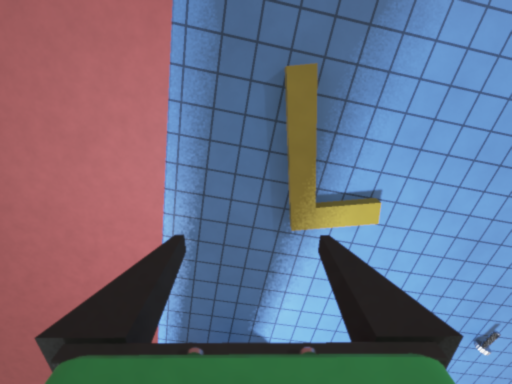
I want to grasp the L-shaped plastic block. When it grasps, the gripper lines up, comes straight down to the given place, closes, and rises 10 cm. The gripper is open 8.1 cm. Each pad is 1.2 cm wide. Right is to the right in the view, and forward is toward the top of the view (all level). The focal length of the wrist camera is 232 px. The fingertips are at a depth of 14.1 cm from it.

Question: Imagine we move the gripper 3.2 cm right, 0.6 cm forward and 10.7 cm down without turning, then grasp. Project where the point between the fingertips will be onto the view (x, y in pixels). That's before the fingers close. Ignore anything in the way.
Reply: [283, 175]

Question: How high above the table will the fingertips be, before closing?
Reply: 1.0 cm

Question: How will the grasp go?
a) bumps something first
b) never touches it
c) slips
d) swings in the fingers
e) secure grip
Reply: e

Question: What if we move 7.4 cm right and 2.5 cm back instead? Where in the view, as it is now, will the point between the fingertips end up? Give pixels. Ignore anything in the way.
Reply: [366, 273]

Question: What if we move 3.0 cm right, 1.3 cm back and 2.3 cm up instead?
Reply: [308, 287]

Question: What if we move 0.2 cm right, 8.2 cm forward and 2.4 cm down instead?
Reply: [254, 97]

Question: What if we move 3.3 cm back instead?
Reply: [252, 284]

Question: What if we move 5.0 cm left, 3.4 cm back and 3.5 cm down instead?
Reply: [190, 252]

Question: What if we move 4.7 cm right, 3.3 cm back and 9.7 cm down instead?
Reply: [298, 214]

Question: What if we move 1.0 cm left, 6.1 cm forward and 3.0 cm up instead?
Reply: [224, 155]

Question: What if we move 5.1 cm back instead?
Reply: [252, 304]
